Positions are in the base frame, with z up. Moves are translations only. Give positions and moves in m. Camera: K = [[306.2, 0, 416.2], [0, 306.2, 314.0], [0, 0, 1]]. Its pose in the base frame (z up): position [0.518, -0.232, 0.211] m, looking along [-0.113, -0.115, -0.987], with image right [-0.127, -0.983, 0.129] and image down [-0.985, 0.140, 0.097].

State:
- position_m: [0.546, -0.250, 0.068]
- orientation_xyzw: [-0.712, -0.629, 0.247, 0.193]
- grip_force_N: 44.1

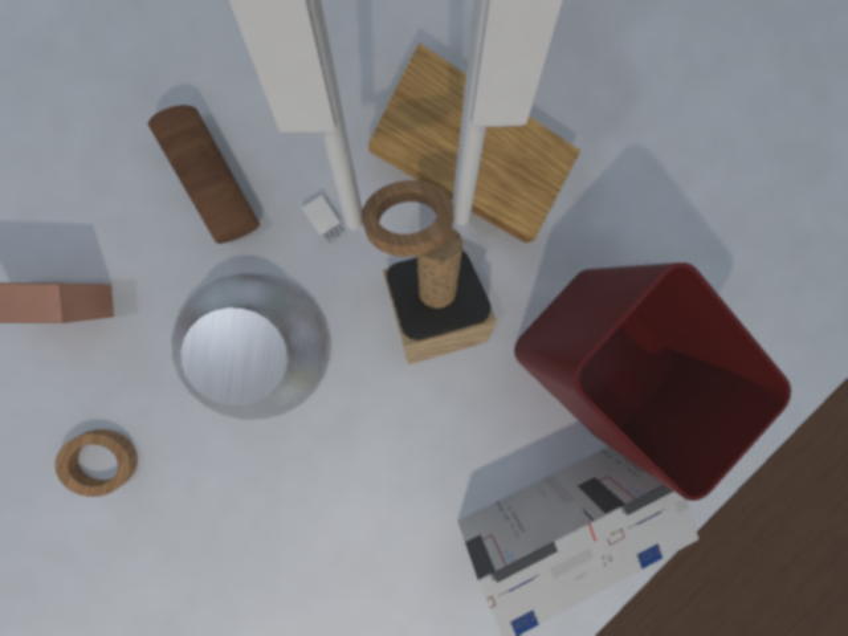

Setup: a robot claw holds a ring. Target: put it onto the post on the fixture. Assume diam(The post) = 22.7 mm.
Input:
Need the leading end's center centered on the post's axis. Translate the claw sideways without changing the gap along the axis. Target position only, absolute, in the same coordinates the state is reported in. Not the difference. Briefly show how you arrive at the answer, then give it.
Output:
Now at [0.546, -0.250, 0.068]
Move by [-0.004, -0.014, 0.004]
x: 0.546 - 0.004 = 0.542
y: -0.250 - 0.014 = -0.264
z: 0.068 + 0.004 = 0.072
Final answer: [0.542, -0.264, 0.072]
